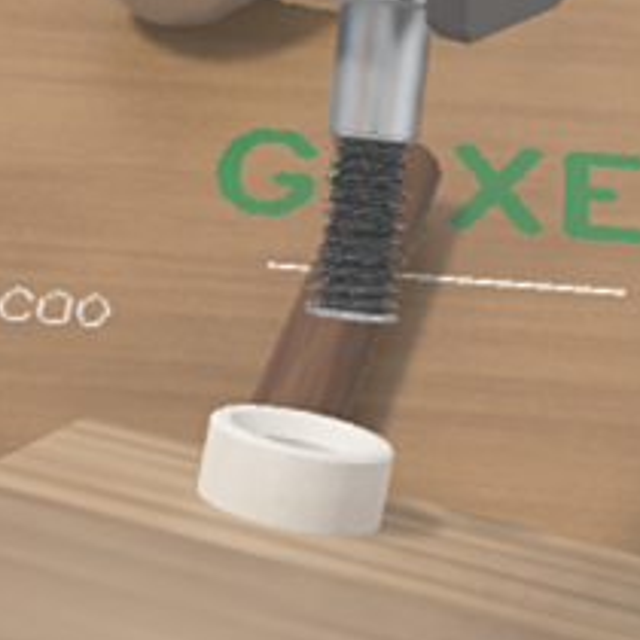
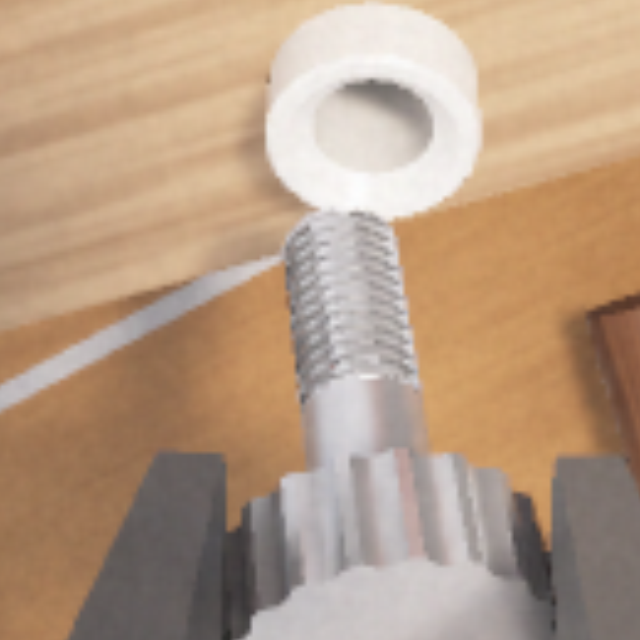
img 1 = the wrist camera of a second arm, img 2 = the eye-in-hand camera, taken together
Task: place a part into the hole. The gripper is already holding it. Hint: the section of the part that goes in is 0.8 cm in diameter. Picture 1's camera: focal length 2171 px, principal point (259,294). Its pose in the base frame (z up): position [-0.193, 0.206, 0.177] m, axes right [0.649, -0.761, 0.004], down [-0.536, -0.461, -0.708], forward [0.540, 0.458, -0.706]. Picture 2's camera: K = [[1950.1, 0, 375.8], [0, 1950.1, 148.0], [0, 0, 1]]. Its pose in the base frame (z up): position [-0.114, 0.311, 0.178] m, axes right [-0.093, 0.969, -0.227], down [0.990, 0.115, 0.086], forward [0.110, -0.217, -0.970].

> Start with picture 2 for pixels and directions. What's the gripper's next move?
Tilt the part's tail end 7.1° left and 2.1° to the near side, pivoting on its tip. Move the part 2.1 mm right. Then push it straight in.
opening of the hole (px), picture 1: (303,430)
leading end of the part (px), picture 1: (350,317)
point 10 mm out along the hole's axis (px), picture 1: (327,314)
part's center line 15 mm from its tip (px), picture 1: (372,135)
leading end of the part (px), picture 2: (339,244)
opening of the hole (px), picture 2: (372,144)
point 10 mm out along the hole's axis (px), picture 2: (370,239)
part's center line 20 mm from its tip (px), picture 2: (371,478)
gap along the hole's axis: 10.3 mm
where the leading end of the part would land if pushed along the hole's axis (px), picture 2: (343,146)
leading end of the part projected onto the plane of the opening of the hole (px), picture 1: (325,437)
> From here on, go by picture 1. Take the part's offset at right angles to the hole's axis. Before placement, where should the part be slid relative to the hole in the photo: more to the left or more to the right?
It should be slid more to the left.
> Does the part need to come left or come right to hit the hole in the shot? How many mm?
Left, 1.9 mm
